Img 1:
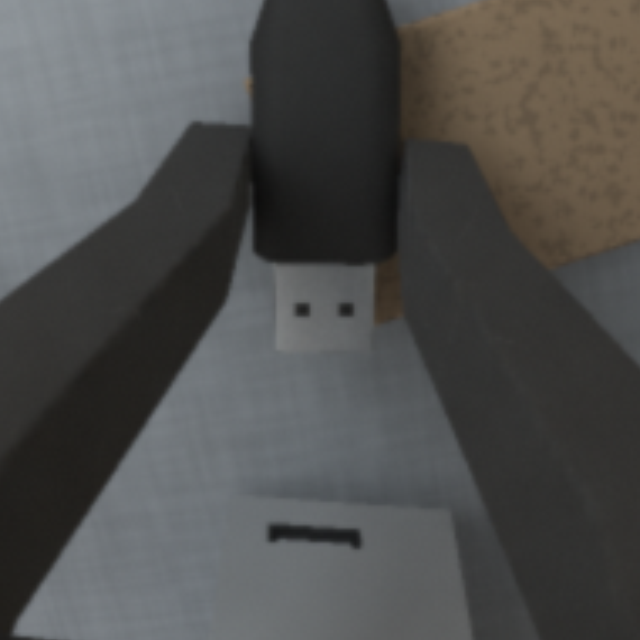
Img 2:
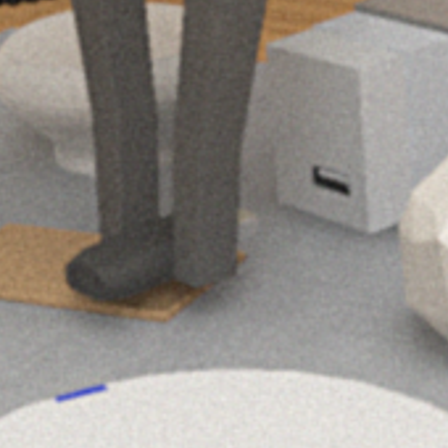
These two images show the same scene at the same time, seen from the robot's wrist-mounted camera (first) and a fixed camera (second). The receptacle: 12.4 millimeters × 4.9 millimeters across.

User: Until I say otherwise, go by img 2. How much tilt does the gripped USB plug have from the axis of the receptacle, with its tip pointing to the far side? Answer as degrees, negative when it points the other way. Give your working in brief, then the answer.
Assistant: Tip at x=239, y=217
30 mm back along its center line: x=134, y=260
If it were straight, that would be at x=128, y=258
The difference has a component of 5.2 px to the near side
At about 2.56 px/mm, that's 5.2 / 2.56 = 2.0 mm
Its tail end leans asin(2.0 / 30) = 4° that way, so its tip points to the far side
=> 4
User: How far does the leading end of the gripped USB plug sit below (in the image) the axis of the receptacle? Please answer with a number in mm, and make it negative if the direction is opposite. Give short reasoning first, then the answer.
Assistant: Tip at x=239, y=217, receptacle at x=330, y=180
Gap along the axis ≈ 26.9 mm
Pushed straight in, it lands at x=333, y=182
Its miss has a component of 3.3 px toward the bottom of the picture
Scale that way ≈ 4.55 px/mm
Offset = 3.3 / 4.55 = 0.7 mm
=> 0.7
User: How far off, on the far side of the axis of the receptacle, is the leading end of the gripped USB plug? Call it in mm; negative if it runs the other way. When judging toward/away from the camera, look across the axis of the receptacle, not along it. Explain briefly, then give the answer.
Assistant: Img 2: tip at x=239, y=217, receptacle at x=330, y=180
Img 1: tip at x=324, y=346, receptacle at x=314, y=535
Let g be the gap along the axis, d the offset away from img 2's camera, and s the offset downward in img 2
s ≈ 0.7 mm
In img 2 it looks 21.1 mm out along the axis: 0.8 g + 0.6 d = 21.1
In img 1 it looks -1.0 mm across the axis (right is positive): 0.88 d - 0.47 s = -1.0
Solving: g = 26.9 mm, d = -0.8 mm
=> -0.8
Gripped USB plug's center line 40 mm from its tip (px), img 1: x=325, y=22
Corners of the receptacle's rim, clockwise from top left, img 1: x=268, y=523, x=360, y=529, x=361, y=548, x=266, y=541
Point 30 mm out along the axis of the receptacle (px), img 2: x=225, y=219
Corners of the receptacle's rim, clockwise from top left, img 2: x=311, y=163, x=348, y=176, x=350, y=197, x=313, y=184
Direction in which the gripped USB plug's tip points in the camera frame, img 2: [0.77, -0.29, 0.57]
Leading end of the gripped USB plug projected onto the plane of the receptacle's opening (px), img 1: x=307, y=533
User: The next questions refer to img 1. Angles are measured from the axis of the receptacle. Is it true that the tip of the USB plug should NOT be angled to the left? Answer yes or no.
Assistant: no
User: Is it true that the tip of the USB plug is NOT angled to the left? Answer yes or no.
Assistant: yes
